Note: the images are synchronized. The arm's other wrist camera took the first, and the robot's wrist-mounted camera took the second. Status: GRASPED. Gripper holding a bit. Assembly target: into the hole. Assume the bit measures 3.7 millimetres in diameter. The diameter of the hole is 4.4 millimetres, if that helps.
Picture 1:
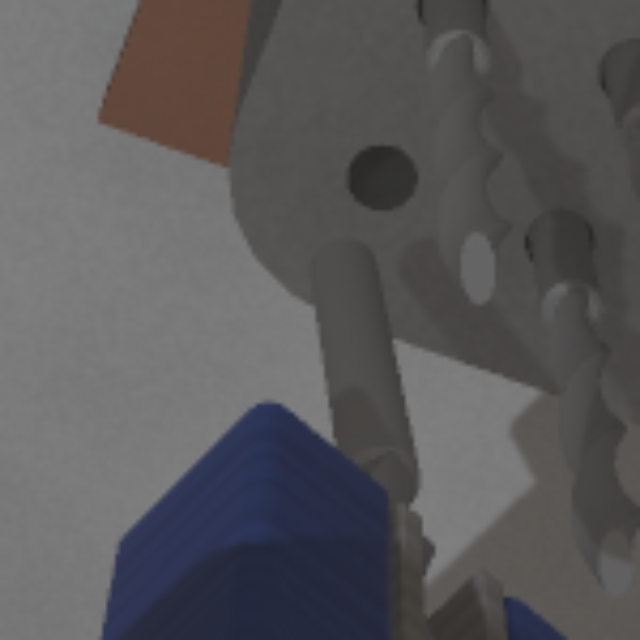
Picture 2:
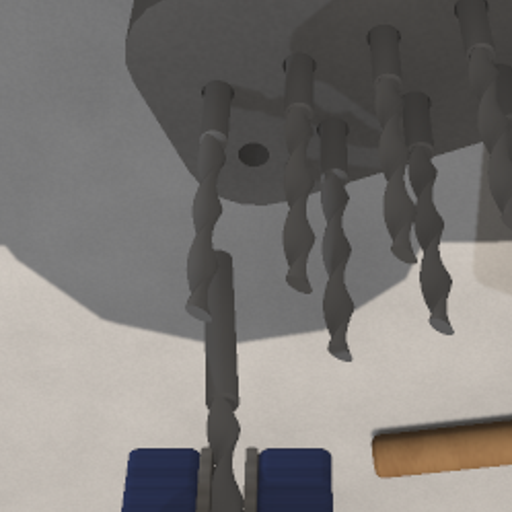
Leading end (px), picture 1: (342, 265)
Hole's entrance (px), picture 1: (382, 178)
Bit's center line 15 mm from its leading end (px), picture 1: (366, 397)
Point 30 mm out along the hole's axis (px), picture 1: (384, 396)
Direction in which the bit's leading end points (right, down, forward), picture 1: [-0.09, -0.35, 0.93]
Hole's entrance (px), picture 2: (253, 154)
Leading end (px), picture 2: (217, 258)
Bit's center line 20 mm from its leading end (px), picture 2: (221, 381)
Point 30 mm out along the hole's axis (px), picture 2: (246, 318)
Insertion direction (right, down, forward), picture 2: [0.03, -0.57, 0.82]
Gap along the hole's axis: 20.9 mm
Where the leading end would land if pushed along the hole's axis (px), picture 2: (226, 150)
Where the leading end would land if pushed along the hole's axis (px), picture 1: (346, 128)

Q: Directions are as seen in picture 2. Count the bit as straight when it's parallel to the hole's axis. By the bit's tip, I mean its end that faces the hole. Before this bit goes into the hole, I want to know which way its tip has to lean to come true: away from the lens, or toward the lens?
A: Toward the lens

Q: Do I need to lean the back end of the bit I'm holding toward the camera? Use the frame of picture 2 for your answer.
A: No.

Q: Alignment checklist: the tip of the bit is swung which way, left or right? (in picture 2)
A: left

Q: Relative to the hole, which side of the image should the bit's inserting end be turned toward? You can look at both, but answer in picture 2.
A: Right

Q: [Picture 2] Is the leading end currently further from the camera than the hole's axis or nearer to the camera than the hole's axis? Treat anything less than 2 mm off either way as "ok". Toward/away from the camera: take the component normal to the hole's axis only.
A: ok

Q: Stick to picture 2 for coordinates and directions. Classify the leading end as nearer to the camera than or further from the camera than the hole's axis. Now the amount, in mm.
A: 0.5 mm nearer

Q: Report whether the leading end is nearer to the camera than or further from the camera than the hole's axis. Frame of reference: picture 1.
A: Nearer

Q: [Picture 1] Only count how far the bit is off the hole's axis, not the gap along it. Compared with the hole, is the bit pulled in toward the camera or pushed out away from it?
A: Pulled in
